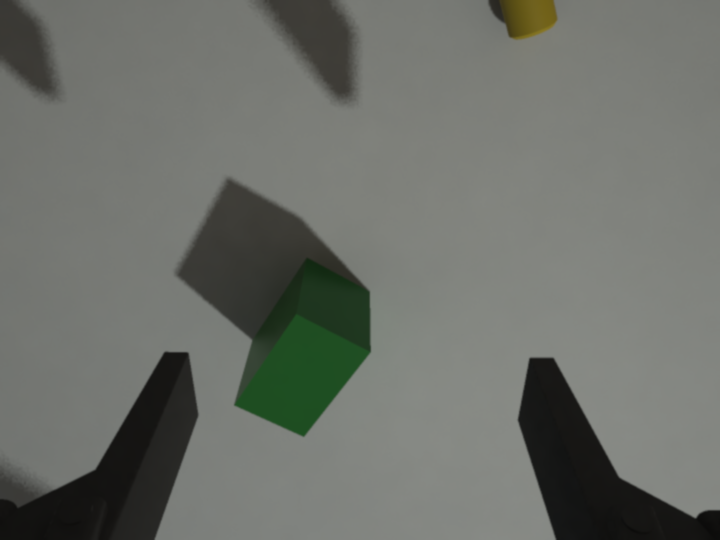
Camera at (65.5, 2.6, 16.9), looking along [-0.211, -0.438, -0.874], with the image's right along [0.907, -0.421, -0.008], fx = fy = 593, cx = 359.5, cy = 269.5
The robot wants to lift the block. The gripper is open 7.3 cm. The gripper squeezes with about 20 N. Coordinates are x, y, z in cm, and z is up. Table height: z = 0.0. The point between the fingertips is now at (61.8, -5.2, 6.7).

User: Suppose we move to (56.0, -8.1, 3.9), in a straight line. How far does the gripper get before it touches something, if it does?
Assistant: All the way

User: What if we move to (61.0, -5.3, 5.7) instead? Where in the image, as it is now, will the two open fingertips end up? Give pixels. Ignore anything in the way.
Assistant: (179, 373) and (483, 378)

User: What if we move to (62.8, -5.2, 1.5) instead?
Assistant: (267, 258) and (515, 261)
